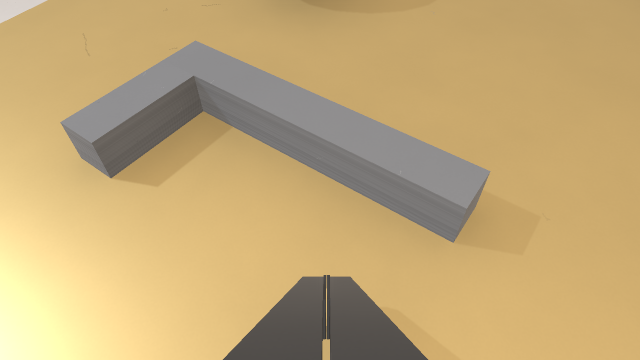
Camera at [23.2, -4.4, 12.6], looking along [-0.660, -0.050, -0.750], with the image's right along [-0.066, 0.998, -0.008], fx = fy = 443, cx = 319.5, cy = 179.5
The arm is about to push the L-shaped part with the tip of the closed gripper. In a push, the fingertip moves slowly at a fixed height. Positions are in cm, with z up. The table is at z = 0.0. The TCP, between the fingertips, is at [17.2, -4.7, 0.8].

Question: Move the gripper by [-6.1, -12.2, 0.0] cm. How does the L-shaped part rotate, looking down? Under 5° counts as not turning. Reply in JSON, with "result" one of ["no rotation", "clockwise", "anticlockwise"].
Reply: {"result": "no rotation"}
